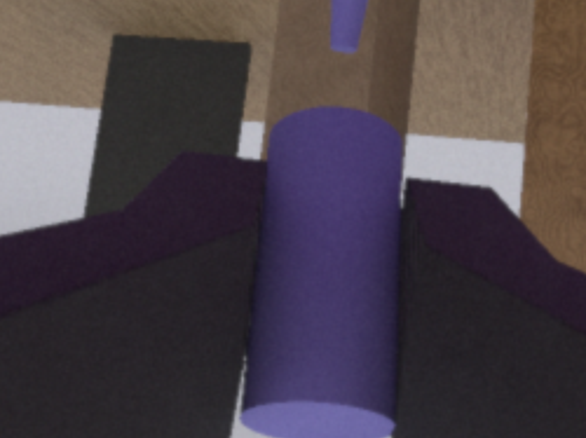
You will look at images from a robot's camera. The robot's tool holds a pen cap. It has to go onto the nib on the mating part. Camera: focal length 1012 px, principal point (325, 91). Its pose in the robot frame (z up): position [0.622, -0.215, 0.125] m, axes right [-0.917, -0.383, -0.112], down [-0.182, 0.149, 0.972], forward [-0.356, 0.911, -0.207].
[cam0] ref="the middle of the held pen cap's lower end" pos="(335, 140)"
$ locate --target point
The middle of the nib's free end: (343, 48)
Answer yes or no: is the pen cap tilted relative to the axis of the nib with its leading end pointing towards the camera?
No
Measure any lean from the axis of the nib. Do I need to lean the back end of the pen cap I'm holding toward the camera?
No.
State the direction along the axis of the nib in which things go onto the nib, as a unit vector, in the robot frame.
[0.00, 0.00, -1.00]
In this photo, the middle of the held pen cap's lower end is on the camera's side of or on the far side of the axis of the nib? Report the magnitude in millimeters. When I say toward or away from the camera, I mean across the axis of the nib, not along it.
Camera's side, 3 mm
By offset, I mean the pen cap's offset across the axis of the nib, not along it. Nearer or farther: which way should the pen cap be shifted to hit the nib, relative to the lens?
Farther
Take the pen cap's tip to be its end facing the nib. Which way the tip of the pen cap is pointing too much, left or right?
It points too much to the left.
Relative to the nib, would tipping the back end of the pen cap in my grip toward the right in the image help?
No
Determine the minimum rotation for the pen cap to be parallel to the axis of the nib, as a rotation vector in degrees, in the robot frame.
[-20, -6, 0]
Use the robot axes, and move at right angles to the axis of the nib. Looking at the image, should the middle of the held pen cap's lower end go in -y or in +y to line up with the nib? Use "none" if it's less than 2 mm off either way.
+y
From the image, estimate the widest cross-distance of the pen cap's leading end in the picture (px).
133 px
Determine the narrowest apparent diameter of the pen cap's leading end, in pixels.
67 px
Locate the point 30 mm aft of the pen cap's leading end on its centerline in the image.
(318, 419)
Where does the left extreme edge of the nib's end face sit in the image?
(330, 47)
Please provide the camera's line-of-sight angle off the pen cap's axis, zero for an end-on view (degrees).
60°
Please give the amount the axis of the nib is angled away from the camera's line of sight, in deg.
76°
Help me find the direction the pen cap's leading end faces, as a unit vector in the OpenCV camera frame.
[0.06, -0.84, 0.54]
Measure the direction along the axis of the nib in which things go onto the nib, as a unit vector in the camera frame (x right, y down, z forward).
[0.11, -0.97, 0.21]
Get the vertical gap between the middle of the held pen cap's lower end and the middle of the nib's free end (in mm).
11 mm
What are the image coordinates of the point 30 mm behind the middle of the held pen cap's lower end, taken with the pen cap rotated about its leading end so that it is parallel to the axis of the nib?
(303, 426)
